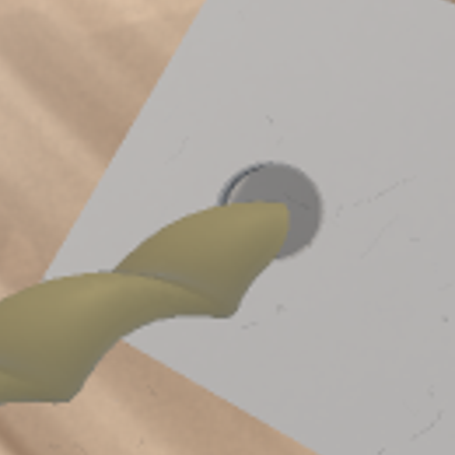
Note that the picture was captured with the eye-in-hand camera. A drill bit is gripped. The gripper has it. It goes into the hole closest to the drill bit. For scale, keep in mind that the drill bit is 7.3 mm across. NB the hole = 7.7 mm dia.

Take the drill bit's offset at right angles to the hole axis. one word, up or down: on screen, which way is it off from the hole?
down
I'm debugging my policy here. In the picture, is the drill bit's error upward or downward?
Downward
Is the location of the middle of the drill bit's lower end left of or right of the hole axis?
Right
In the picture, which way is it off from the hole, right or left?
right
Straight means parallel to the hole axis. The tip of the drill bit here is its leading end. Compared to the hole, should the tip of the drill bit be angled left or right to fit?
Left.
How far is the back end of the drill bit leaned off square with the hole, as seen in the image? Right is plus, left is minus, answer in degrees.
-20°
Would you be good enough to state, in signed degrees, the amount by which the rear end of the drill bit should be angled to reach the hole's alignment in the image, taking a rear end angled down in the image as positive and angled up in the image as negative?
-13°
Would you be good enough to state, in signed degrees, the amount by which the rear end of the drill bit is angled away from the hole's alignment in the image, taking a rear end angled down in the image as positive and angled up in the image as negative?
+13°
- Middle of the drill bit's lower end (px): [255, 243]
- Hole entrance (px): [269, 212]
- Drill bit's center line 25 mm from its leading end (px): [40, 347]
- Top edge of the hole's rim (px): [270, 165]
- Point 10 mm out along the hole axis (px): [249, 215]
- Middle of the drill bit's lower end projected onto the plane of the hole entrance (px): [309, 231]
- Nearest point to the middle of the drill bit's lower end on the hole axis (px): [208, 220]
